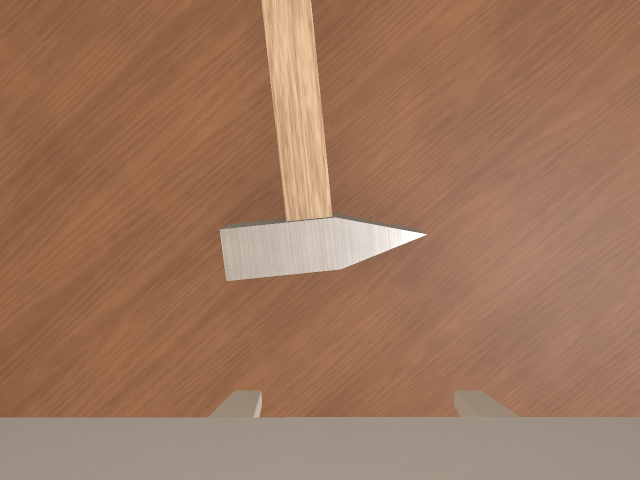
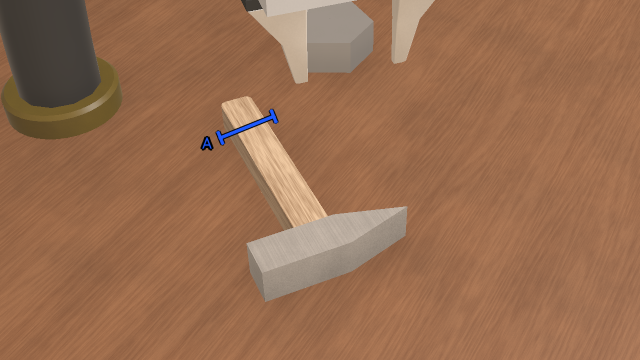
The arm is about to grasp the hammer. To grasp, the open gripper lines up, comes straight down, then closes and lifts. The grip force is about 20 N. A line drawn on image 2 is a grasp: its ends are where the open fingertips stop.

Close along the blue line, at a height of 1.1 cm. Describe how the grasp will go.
It swings in the fingers, since they grip too far from its center of mass.

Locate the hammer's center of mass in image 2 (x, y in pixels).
[313, 243]
